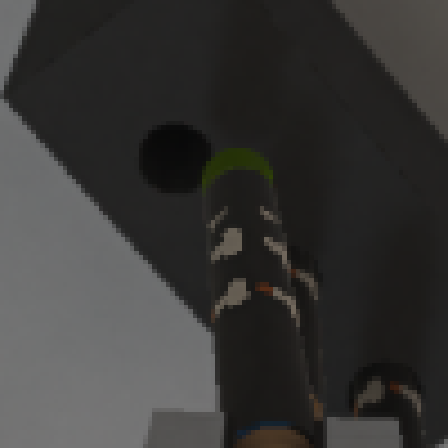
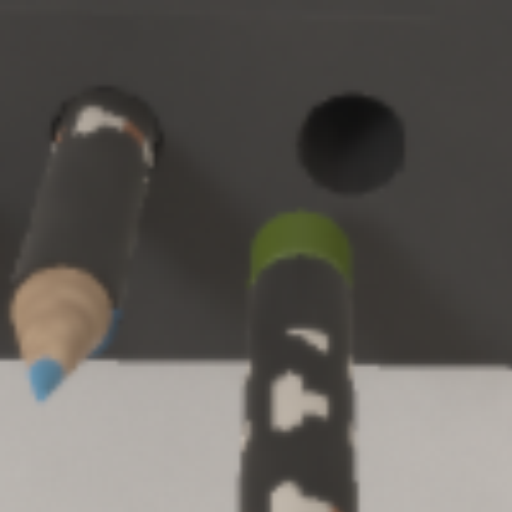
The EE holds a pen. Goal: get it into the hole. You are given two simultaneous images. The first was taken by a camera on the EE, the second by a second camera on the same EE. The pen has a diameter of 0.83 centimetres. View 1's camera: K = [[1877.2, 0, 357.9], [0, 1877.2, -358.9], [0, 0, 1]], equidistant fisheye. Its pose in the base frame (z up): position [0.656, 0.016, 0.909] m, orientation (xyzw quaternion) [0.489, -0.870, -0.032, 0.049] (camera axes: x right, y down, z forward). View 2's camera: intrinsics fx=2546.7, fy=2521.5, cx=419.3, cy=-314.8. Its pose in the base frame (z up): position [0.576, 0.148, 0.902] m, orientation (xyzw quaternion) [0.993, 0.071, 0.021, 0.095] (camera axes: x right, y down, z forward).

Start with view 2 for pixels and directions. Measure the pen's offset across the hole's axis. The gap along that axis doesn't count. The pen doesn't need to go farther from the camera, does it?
No, it doesn't.
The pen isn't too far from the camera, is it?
Yes, it is.
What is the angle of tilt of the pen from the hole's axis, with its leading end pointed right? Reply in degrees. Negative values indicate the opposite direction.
-1
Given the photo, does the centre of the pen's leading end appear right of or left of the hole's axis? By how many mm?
Left, 4 mm
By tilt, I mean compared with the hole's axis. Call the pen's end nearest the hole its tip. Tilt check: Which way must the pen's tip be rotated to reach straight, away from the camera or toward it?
The tip must be rotated 4° away from the camera.
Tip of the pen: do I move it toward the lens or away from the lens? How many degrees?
Away from the lens, 4°
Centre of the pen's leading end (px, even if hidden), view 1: [237, 177]
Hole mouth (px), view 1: [175, 159]
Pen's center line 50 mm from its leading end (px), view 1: [258, 352]
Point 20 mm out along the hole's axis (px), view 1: [168, 224]
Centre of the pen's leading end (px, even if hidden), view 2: [300, 250]
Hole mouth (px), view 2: [352, 145]
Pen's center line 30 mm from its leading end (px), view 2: [298, 447]
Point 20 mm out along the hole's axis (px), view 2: [352, 239]
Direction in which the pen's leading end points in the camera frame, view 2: [-0.04, -0.26, 0.97]
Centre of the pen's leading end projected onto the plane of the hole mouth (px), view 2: [302, 214]
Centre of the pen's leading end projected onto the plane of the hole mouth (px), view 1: [237, 153]
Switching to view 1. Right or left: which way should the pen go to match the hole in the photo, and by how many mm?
Left, 7 mm
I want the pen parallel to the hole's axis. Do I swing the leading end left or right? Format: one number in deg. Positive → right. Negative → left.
+2
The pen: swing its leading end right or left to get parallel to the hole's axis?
Right
